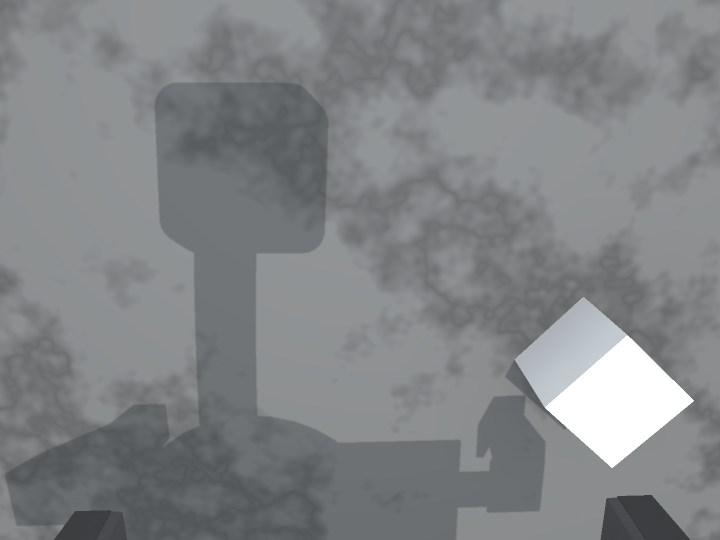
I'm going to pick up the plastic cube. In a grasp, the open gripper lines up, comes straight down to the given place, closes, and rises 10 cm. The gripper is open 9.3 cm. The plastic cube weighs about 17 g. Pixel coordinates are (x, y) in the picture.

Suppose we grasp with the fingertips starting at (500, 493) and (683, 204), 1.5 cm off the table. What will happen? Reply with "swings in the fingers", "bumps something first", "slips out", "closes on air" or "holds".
holds
